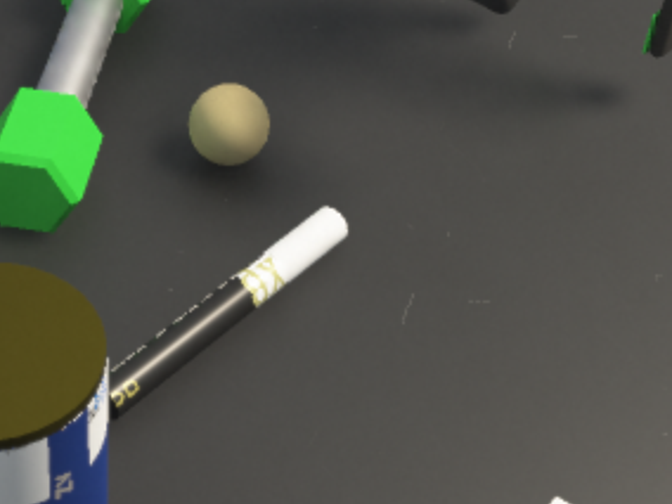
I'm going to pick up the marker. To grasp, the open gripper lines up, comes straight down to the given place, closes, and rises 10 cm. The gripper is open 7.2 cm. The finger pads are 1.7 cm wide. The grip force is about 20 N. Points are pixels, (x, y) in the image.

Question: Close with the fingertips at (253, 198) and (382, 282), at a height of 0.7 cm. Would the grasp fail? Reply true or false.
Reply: false
